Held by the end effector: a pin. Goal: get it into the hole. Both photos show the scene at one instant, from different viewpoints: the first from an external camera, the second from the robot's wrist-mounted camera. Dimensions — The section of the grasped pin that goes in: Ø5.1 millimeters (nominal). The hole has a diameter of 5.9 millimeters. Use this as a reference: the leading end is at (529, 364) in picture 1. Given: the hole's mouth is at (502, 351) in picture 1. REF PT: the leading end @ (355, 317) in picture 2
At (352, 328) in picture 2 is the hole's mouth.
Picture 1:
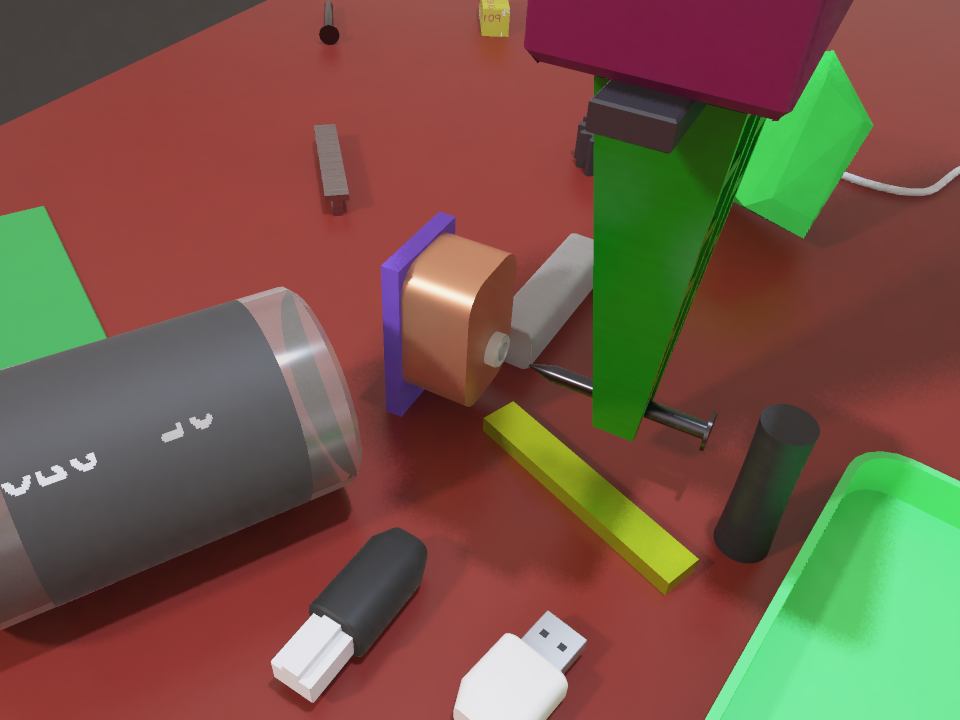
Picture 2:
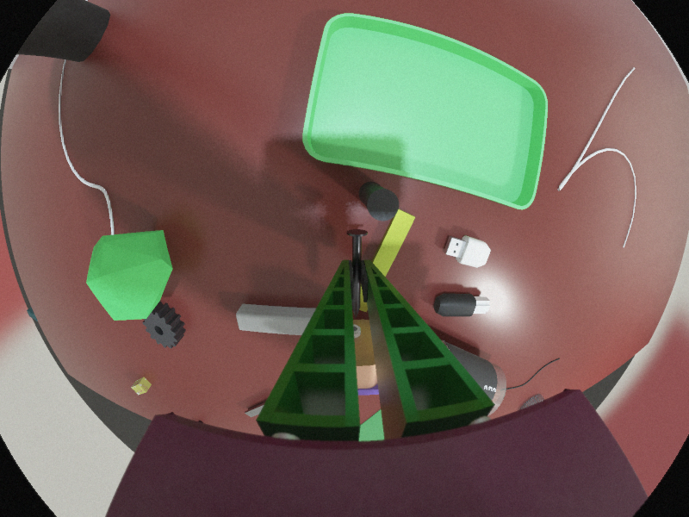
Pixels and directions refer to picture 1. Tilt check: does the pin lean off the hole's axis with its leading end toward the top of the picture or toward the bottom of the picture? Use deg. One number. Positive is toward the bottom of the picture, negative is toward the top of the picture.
0

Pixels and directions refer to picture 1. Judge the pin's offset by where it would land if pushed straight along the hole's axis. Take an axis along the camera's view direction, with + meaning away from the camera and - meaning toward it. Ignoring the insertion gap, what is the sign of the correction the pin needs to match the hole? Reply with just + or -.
+

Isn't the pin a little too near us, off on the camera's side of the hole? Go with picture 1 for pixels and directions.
Yes

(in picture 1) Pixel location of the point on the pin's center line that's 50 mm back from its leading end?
(695, 427)

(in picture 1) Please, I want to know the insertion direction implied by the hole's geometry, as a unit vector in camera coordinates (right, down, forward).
[-0.89, -0.34, 0.31]

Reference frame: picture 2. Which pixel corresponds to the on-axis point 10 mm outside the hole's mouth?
(352, 316)

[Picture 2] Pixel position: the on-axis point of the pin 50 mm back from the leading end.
(357, 239)

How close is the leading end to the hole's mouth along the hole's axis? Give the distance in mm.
9.5 mm

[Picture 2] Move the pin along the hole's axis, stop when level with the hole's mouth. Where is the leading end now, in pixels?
(355, 329)

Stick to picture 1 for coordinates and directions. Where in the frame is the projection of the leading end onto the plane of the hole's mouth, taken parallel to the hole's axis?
(500, 353)

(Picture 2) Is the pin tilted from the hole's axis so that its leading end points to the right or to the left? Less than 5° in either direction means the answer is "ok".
ok

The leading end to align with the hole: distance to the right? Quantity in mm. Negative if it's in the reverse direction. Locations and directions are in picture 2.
-1.9

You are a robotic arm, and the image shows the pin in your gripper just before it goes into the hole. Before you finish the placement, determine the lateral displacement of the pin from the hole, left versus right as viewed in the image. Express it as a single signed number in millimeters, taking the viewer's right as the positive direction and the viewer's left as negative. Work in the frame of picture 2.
+1.9 mm
